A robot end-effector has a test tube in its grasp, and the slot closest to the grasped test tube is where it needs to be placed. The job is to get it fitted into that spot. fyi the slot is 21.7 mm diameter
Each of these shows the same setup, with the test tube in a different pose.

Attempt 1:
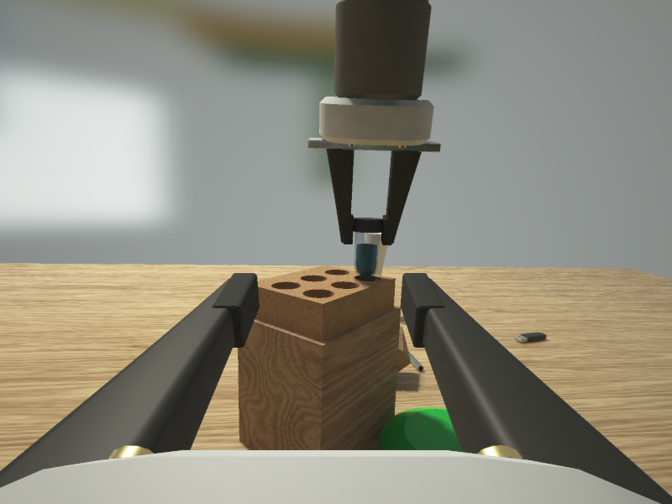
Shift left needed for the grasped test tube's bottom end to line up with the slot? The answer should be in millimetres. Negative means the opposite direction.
-1.5
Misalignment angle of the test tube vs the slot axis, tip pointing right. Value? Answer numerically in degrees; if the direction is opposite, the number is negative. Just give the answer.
0
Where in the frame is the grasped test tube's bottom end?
(365, 277)
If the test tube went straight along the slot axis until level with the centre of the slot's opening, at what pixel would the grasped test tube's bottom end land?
(365, 277)

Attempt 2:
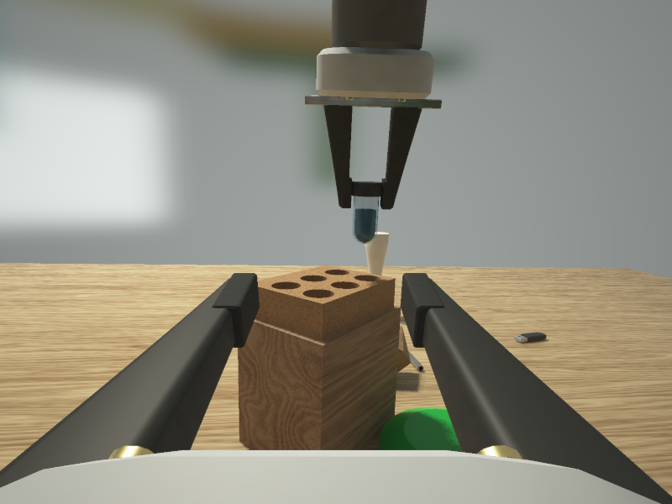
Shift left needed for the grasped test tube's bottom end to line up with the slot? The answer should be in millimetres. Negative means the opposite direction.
-3.7
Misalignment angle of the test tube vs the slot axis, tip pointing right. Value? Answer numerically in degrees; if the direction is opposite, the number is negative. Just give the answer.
0
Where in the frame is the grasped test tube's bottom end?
(364, 243)
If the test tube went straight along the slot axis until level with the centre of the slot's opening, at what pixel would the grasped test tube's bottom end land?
(362, 278)

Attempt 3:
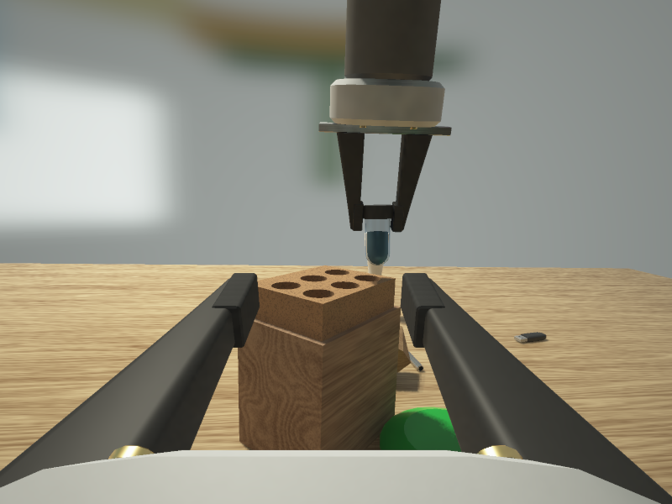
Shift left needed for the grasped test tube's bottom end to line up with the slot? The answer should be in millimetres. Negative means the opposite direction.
+7.8
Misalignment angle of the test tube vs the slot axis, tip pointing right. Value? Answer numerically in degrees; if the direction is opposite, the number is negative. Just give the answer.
+3
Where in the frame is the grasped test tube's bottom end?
(377, 265)
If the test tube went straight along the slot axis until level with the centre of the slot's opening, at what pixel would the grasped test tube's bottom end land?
(377, 278)

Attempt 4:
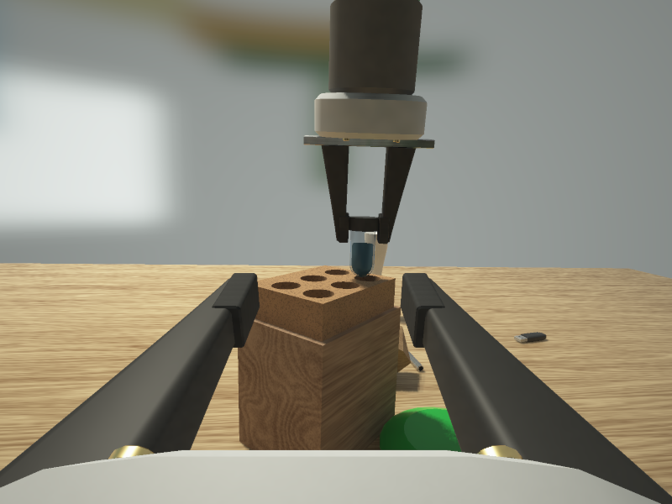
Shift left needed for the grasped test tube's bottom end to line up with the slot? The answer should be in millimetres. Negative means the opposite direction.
-4.9
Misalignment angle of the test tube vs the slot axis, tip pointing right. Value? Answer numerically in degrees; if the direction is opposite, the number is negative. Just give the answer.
0
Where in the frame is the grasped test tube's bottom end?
(361, 276)
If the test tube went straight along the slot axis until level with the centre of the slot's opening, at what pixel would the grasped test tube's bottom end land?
(361, 278)

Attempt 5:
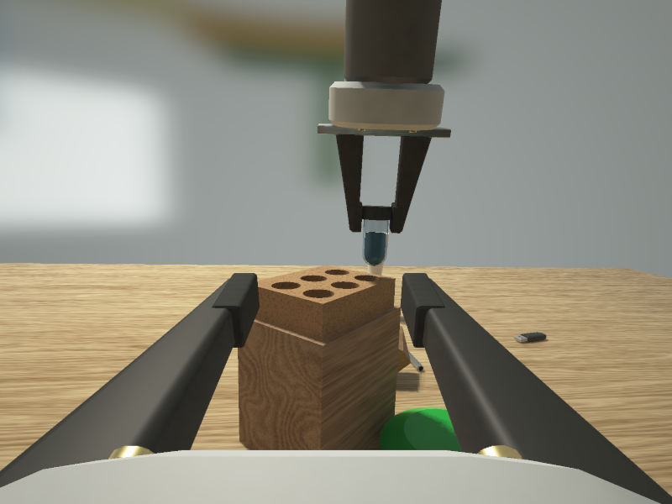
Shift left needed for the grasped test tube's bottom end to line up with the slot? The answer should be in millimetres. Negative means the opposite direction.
+4.9
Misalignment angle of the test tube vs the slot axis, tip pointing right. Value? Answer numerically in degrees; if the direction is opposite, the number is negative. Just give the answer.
0
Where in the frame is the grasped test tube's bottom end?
(373, 265)
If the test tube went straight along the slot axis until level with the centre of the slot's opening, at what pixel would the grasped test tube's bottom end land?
(373, 277)

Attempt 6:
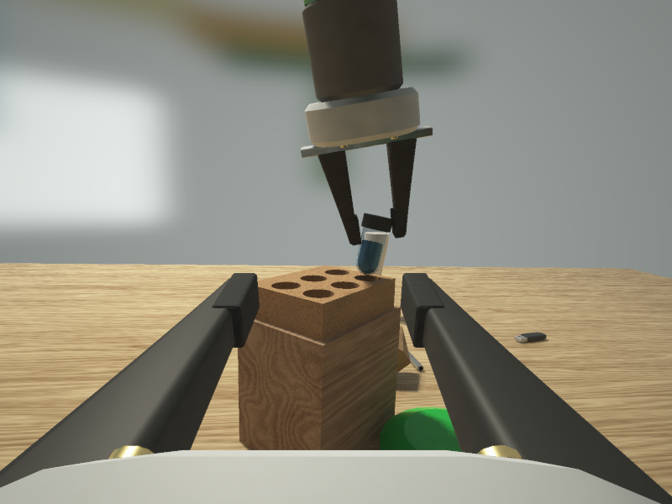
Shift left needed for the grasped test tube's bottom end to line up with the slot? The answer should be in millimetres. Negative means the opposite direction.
-1.9
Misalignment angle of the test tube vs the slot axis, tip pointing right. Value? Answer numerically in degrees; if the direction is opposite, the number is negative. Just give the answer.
-10
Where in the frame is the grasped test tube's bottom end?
(365, 274)
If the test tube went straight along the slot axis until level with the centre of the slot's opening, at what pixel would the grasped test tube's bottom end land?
(365, 278)

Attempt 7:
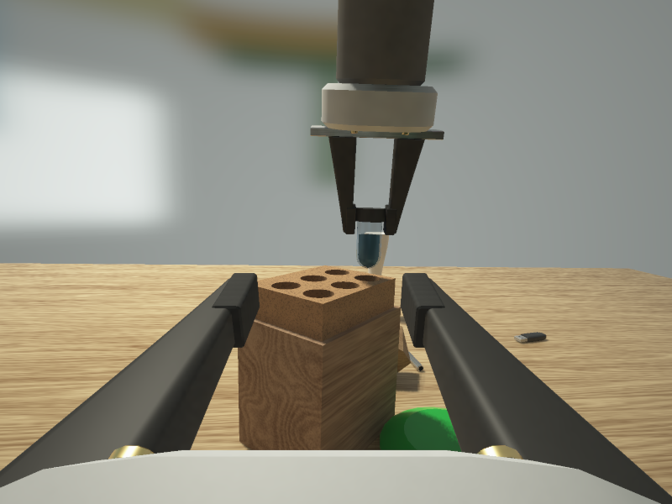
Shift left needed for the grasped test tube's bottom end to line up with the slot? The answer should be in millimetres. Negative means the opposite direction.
0.0
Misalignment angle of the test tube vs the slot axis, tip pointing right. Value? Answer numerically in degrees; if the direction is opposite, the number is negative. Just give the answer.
0
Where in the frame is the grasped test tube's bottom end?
(367, 267)
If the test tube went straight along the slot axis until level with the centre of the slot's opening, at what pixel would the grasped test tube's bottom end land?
(367, 278)

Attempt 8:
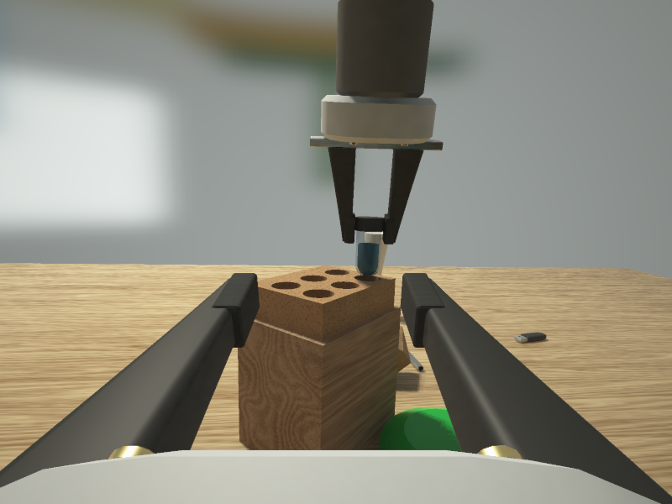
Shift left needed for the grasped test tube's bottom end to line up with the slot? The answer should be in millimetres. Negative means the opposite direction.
-0.3
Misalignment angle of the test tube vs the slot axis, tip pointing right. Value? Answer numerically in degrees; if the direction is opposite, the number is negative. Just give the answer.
0
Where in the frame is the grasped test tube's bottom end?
(367, 276)
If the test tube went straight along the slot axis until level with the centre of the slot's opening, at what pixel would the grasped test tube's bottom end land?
(367, 278)
